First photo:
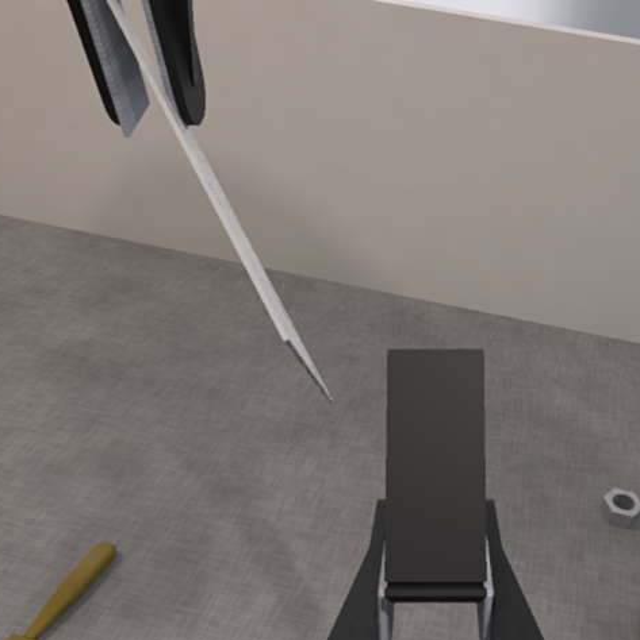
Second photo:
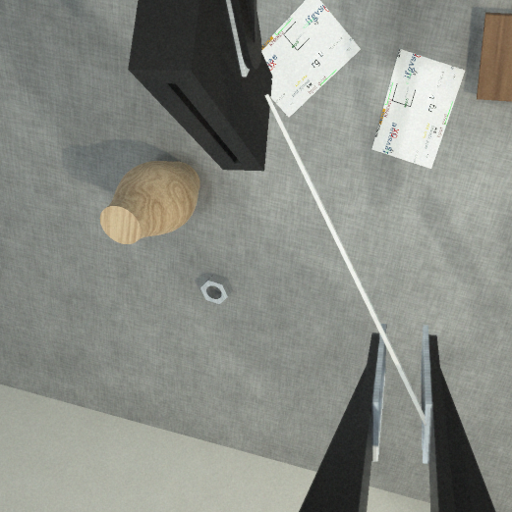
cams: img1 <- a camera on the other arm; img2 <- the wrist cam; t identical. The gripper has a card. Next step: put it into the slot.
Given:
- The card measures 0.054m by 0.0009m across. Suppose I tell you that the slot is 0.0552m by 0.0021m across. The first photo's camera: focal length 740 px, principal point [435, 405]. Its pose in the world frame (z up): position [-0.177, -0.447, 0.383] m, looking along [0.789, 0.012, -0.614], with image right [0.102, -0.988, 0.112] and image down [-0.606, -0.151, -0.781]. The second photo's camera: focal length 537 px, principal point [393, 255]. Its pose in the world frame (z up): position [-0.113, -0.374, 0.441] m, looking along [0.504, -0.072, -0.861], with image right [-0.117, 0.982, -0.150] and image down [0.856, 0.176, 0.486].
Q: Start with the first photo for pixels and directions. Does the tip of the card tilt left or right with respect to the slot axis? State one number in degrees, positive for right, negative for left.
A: 28
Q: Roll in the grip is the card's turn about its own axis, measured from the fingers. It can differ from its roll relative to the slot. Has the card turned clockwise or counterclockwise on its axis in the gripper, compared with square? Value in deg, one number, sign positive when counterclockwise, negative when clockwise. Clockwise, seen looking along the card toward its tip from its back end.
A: 0
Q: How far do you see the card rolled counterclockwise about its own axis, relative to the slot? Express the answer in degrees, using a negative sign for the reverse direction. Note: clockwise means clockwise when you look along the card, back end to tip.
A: 0
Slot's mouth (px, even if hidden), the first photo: [435, 394]
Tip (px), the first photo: [313, 377]
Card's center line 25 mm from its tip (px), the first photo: [258, 273]
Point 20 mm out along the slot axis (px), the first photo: [435, 299]
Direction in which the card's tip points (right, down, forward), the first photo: [0.47, 0.86, -0.16]
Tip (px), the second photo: [289, 139]
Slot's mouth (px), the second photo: [210, 130]
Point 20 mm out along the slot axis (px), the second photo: [203, 194]
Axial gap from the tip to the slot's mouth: 3 mm
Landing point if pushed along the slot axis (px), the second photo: [290, 130]
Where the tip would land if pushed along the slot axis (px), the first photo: [312, 392]
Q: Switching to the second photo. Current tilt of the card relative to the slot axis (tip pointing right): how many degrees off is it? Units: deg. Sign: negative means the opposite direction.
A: -27
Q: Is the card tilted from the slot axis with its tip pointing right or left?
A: Left
